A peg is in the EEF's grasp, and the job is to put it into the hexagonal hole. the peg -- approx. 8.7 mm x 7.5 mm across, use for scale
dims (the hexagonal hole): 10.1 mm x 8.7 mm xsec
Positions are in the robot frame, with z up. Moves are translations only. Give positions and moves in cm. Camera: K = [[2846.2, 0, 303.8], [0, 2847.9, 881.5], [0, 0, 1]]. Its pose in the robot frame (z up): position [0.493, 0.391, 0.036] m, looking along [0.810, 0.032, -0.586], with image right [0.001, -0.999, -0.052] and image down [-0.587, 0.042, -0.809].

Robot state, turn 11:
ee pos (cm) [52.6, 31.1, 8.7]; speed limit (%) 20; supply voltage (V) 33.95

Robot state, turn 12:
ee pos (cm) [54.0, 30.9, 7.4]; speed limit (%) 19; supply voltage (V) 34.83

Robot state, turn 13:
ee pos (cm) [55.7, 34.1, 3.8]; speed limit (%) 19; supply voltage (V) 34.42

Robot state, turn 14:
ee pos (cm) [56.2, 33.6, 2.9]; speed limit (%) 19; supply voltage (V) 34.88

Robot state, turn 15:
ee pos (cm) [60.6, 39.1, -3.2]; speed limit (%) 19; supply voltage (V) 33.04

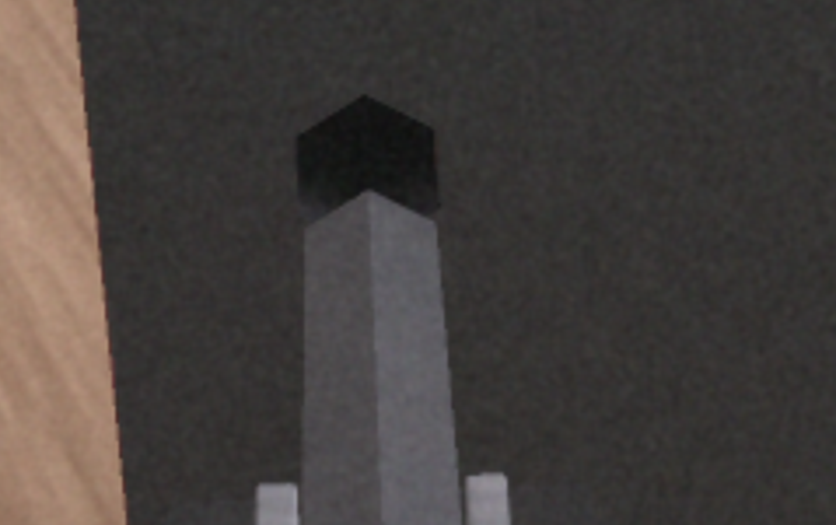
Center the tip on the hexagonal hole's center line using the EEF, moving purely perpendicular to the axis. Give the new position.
[60.6, 39.1, -3.2]
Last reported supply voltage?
33.04 V
